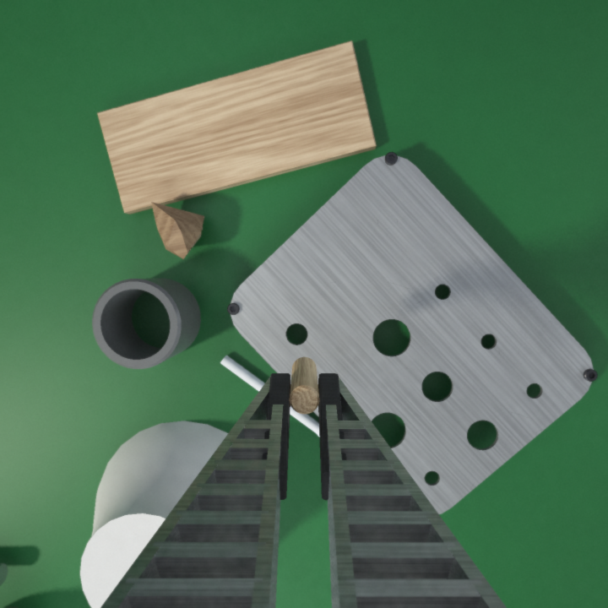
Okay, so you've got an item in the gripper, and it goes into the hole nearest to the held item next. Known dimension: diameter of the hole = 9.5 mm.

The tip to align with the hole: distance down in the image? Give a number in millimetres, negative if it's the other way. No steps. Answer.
-6.2

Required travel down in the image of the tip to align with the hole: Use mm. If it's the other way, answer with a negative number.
-6.2

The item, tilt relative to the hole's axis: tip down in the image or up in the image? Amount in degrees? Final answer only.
Up, 4°

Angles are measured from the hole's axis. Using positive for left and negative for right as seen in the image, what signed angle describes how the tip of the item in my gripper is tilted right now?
3°

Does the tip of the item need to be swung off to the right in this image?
Yes.
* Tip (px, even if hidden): (304,368)
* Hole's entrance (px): (296,334)
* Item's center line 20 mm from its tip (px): (304,387)
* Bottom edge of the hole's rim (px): (296,345)
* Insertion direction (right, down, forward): [0.05, -0.08, 1.00]

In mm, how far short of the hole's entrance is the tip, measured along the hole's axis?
Can't tell exactly when looking along the axis: roughly 23 to 43 mm. A look from the side would settle it.
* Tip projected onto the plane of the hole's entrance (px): (309,348)
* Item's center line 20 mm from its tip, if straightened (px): (300,382)
